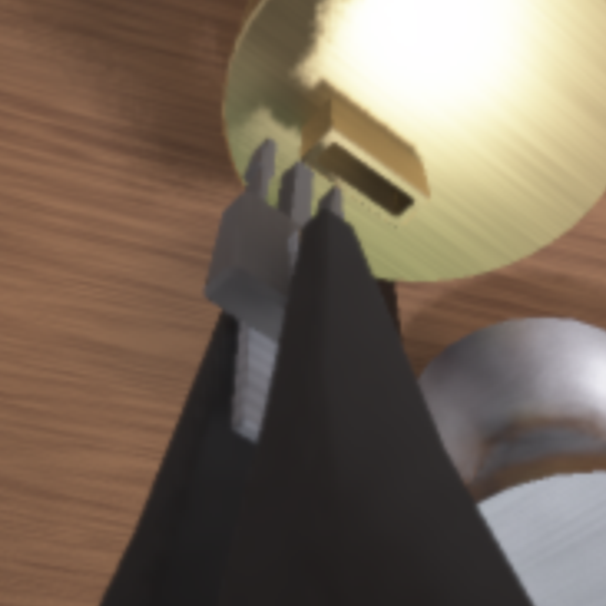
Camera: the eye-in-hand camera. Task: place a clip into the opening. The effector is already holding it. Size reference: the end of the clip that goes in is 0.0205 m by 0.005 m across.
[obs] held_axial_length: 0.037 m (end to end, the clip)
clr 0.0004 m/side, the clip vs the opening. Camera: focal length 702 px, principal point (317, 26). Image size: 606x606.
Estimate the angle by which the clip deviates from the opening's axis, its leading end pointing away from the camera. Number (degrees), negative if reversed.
-2
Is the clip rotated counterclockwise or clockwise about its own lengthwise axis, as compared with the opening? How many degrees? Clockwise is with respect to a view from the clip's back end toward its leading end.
1° clockwise
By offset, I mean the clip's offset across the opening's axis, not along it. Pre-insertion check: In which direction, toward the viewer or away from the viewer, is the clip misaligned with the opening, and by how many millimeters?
Toward the viewer, 2.2 mm
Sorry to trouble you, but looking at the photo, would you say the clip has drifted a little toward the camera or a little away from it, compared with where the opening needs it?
toward
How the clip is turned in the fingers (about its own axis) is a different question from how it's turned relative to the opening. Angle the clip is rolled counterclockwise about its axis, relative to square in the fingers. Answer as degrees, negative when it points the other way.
0
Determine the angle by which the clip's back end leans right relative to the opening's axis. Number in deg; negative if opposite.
-1
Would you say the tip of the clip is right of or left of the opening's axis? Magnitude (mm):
13.1 mm left
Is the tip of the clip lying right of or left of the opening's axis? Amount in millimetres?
13.1 mm left
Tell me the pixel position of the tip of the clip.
(297, 172)
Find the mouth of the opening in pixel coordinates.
(366, 180)
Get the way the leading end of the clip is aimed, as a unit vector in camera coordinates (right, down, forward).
[0.04, -0.41, 0.91]
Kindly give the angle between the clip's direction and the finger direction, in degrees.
6
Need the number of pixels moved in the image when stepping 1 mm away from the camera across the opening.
4.4
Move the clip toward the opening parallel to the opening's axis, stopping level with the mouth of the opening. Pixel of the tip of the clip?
(297, 171)
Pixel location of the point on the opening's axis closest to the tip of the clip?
(366, 181)
